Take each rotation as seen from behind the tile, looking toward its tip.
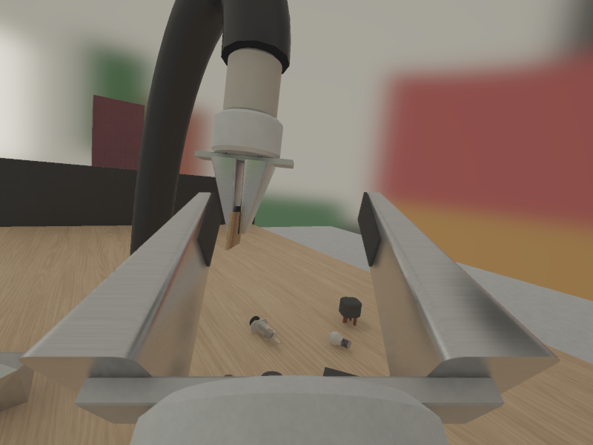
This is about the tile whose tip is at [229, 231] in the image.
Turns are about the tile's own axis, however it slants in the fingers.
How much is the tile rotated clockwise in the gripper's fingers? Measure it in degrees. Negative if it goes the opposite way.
-2
